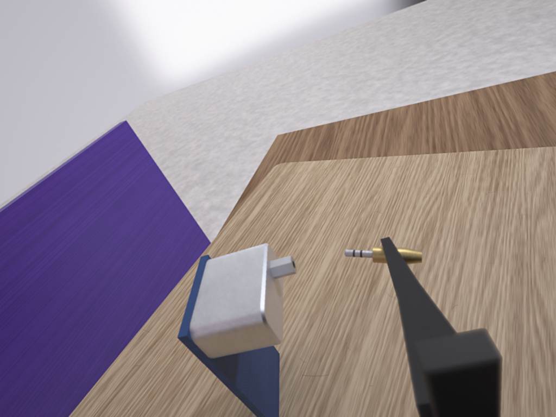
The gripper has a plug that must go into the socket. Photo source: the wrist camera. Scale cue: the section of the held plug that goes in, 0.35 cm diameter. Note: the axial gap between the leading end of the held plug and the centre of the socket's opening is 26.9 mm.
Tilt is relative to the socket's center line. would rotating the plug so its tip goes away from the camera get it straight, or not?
no
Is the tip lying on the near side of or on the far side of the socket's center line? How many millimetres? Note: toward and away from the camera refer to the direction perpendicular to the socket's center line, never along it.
Hard to tell from this view: probably between 7.0 mm to the near side and 3.0 mm to the far side. A closer look or another angle would help.
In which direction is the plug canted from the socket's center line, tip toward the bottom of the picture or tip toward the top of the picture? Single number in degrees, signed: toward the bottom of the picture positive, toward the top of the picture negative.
-17.4
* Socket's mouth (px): (293, 264)
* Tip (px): (345, 253)
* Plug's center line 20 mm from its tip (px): (386, 255)
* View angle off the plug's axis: 75.8°
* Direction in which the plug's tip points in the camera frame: [-0.90, 0.01, 0.43]
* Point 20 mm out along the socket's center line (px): (331, 254)
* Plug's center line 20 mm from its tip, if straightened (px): (385, 242)
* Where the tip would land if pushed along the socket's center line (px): (294, 266)
